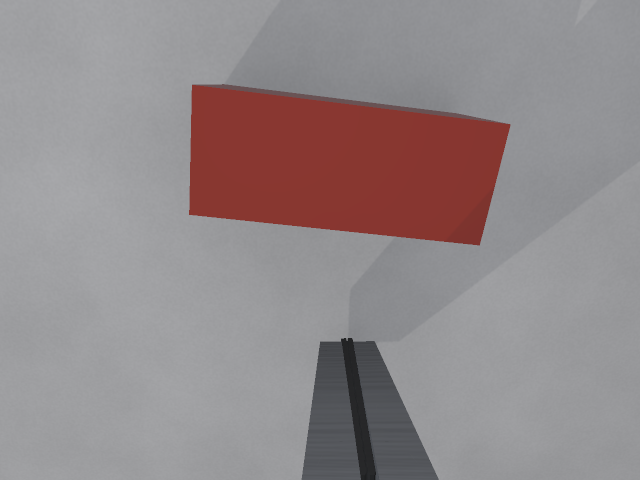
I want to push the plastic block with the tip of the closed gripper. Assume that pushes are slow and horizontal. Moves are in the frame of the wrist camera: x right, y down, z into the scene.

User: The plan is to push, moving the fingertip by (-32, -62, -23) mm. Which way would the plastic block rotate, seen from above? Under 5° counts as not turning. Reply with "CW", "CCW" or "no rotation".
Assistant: CW

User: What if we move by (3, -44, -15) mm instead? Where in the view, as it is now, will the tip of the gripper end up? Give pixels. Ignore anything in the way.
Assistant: (362, 190)
